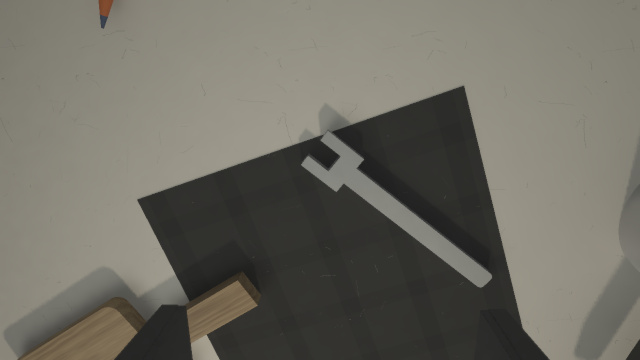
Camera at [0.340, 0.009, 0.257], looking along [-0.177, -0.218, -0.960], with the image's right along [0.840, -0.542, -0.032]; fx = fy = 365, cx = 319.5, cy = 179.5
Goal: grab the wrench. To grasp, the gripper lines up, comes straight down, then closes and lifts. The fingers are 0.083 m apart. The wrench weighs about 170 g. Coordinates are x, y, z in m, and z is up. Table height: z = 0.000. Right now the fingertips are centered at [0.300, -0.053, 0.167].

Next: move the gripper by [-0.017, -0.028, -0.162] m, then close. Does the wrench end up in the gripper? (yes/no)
no

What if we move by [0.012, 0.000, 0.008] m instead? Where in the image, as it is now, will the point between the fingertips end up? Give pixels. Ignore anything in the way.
[369, 339]

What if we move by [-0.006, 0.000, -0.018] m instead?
[317, 308]

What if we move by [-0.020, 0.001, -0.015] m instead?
[278, 331]

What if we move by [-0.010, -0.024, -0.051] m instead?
[340, 307]

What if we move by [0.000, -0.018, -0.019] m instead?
[358, 336]

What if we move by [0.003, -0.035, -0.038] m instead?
[382, 332]

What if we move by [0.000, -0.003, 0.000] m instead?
[337, 347]
